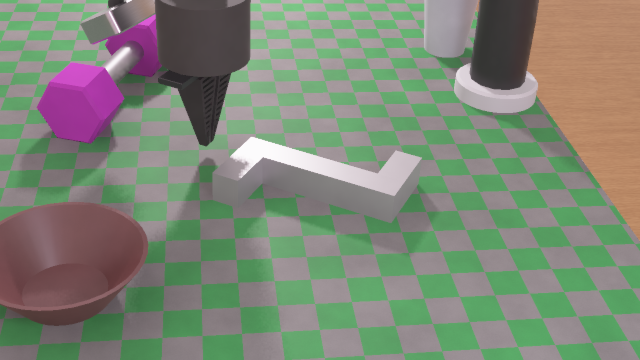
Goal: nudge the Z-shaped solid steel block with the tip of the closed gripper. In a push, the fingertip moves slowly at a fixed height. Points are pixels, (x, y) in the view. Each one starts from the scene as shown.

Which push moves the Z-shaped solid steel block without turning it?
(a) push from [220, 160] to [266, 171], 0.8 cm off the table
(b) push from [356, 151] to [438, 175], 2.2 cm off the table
(a)

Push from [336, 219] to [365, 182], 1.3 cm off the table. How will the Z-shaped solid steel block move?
It slides, and turns counterclockwise by about 20° (seen from above).

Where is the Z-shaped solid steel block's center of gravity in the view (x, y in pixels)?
[318, 178]

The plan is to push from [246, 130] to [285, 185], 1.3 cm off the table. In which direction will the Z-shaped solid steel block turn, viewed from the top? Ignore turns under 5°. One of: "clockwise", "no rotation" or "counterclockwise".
counterclockwise

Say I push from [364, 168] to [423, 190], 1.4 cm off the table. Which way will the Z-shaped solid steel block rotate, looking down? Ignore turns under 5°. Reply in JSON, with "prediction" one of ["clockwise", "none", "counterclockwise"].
{"prediction": "clockwise"}

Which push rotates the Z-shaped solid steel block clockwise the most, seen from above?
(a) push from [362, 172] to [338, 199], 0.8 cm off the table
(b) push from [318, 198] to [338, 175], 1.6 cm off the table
(a)

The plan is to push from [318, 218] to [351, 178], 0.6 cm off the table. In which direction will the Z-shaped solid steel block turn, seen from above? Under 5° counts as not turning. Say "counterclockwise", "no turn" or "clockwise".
counterclockwise
